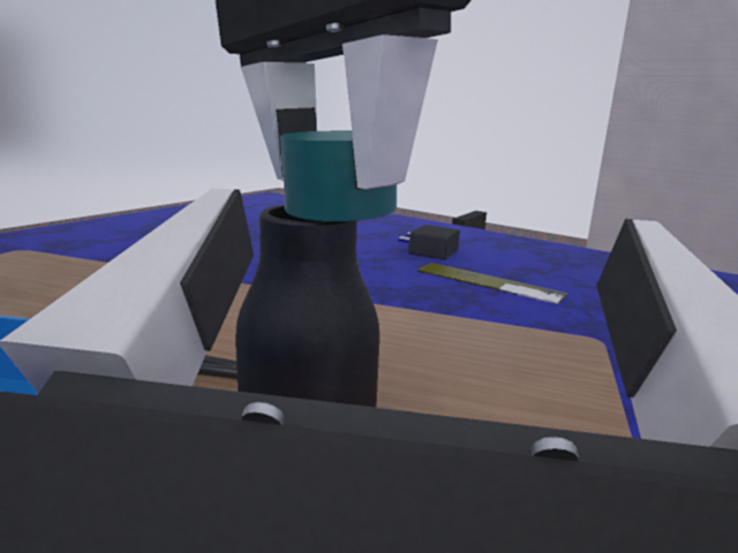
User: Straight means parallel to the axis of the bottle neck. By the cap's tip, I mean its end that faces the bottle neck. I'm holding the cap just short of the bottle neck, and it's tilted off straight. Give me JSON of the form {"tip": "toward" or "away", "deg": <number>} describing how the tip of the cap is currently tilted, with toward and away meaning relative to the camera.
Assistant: {"tip": "away", "deg": 2}
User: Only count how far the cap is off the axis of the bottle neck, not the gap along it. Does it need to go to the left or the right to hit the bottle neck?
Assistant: left
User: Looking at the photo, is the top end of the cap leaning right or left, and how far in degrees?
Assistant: Left, 3°
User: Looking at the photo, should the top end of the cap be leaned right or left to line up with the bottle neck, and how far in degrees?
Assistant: Right, 3°
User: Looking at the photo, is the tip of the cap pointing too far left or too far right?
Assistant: It's pointing too far right.
